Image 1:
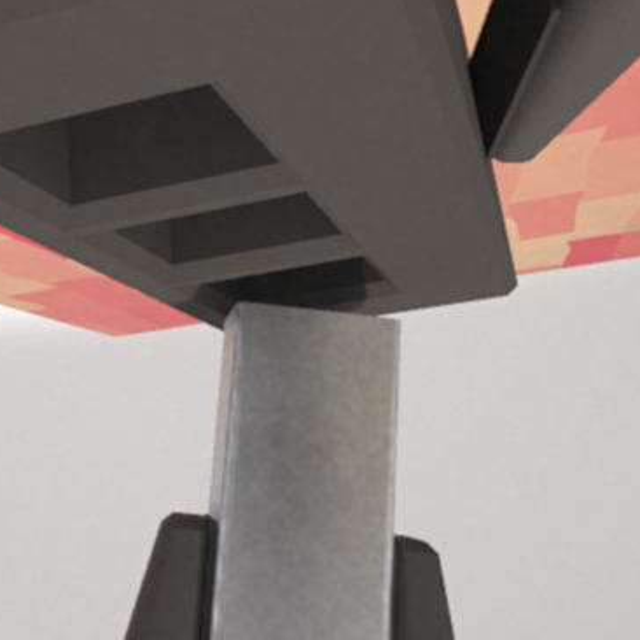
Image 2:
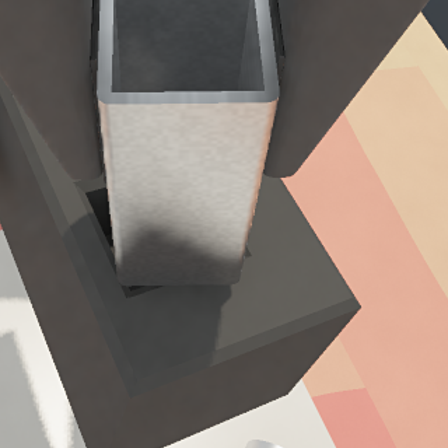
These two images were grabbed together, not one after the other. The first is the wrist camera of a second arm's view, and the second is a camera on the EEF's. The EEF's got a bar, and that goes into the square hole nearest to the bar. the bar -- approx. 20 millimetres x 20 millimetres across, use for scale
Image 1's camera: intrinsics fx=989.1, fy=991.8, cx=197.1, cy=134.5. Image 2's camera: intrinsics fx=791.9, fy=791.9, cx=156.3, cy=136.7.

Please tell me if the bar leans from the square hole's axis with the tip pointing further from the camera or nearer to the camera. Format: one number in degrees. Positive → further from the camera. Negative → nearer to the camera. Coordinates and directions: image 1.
-3
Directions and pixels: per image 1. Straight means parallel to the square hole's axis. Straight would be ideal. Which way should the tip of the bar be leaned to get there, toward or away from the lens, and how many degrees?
Away from the lens, 3°
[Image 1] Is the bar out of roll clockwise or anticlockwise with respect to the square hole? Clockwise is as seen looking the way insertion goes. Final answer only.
Clockwise
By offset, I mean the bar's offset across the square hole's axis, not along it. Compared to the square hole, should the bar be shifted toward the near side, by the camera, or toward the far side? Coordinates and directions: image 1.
Toward the near side, 4.2 mm.
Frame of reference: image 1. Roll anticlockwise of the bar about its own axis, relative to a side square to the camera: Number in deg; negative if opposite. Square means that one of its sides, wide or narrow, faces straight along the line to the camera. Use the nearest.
-9
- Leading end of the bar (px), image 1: [307, 321]
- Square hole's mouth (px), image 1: [293, 291]
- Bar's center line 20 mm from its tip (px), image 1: [297, 485]
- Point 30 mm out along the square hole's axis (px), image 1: [326, 548]
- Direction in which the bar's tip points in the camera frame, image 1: [0.10, -0.95, 0.31]
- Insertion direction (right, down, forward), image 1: [-0.09, -0.92, 0.38]
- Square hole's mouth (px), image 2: [161, 218]
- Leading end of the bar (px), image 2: [177, 229]
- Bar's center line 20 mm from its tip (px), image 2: [180, 167]
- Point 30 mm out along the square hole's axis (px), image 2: [199, 108]
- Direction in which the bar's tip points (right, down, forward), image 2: [0.00, 0.55, 0.84]
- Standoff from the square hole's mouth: 3.1 mm
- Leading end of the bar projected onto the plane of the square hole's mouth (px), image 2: [173, 239]
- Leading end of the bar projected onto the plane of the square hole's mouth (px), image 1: [304, 297]
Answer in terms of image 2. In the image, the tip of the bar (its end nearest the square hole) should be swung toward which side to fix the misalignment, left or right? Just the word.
left
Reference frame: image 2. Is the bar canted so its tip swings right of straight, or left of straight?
Right
